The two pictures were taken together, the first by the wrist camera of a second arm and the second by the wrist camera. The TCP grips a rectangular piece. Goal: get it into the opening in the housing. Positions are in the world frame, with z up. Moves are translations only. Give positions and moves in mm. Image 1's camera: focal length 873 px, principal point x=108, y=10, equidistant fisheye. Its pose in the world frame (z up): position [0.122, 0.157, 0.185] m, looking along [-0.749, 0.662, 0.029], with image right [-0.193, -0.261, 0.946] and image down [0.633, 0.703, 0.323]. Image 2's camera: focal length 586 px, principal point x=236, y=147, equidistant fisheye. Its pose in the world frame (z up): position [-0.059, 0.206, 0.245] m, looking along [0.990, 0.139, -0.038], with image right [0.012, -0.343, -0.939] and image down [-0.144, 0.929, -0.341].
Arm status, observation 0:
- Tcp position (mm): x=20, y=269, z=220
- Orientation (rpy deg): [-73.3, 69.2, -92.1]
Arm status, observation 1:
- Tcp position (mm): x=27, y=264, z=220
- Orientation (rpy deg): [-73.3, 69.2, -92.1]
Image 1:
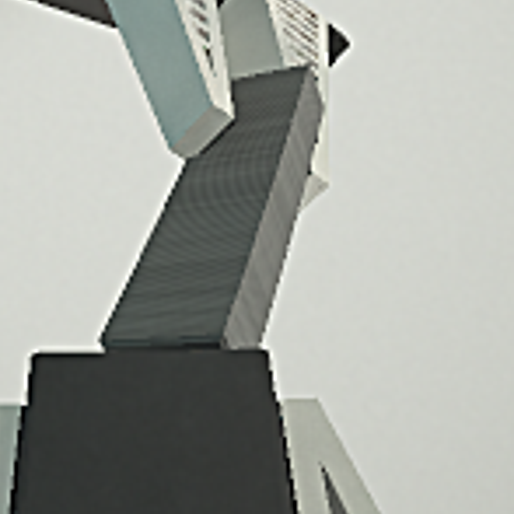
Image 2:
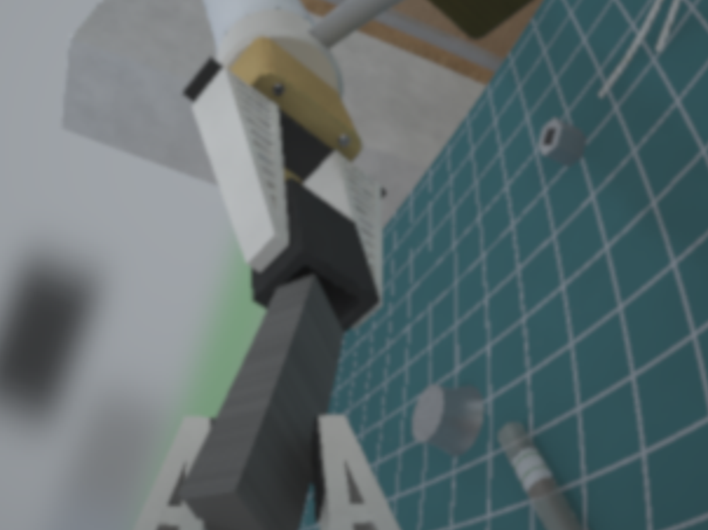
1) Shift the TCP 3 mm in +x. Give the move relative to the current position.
x=3, y=0, z=0

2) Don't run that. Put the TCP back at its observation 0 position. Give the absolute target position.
x=20, y=269, z=220
